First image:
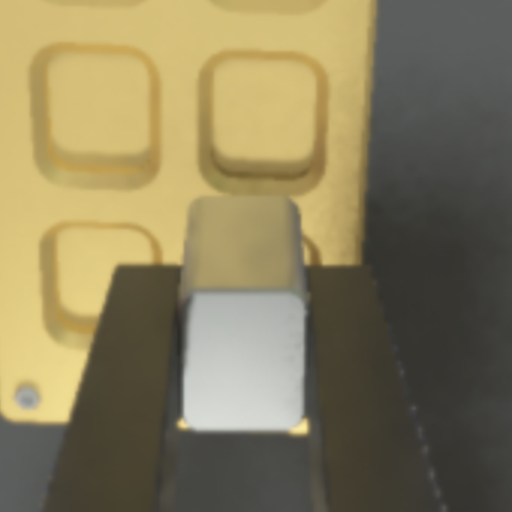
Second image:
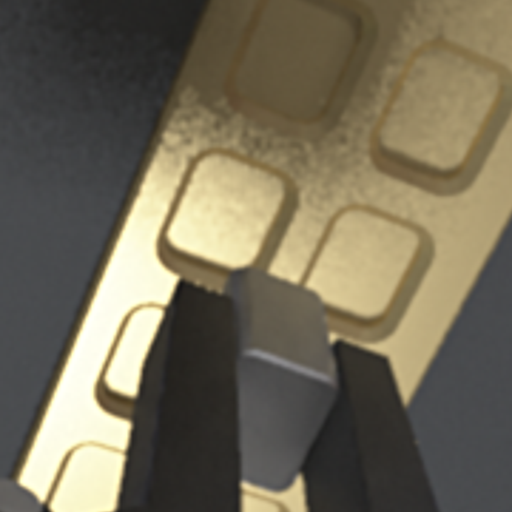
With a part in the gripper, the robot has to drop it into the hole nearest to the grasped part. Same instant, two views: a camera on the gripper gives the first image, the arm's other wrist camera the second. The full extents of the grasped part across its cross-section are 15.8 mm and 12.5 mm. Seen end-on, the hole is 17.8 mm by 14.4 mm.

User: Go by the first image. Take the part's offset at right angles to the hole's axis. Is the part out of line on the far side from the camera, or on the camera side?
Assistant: On the far side from the camera, 1.3 mm.
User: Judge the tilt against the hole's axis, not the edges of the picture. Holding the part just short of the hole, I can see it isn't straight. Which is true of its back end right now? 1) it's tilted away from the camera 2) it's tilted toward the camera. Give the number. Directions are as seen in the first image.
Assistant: 2
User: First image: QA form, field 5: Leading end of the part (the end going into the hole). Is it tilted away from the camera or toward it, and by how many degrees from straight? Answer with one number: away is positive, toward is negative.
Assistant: 2°
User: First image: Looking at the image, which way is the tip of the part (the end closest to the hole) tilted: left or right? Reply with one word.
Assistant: left
